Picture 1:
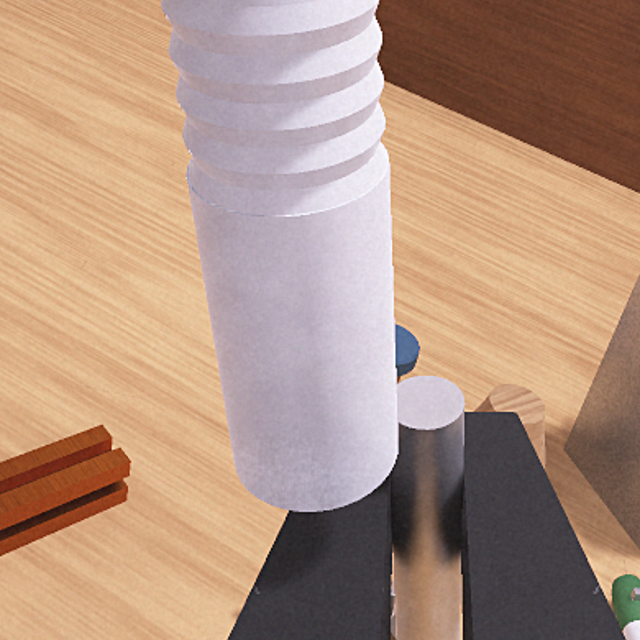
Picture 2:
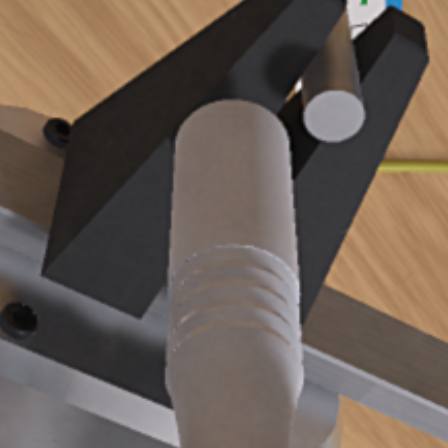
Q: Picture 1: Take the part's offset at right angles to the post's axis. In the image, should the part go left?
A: No
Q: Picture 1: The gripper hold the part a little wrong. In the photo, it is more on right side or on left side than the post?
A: Left side
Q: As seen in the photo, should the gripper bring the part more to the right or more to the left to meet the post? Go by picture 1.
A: It should bring it more to the right.
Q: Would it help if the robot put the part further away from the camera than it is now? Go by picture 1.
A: Yes
